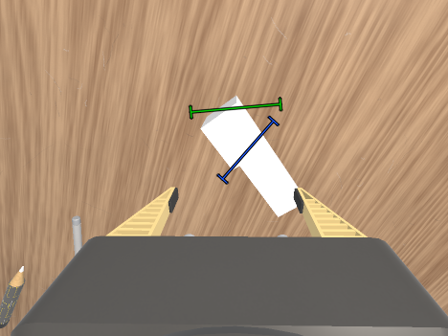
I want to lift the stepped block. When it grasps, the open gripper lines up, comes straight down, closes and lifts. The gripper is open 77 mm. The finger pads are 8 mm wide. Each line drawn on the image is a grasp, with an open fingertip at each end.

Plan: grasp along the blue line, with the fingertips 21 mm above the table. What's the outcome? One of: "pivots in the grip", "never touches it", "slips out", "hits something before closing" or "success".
slips out
